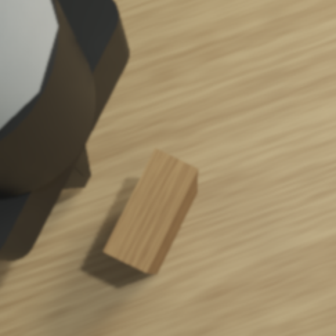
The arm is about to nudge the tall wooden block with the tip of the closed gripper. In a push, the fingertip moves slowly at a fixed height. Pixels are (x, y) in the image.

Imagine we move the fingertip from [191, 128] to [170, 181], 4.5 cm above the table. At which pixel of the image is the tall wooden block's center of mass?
[156, 218]

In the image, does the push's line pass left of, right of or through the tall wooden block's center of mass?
Through it

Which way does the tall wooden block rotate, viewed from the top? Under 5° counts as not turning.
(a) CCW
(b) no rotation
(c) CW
b
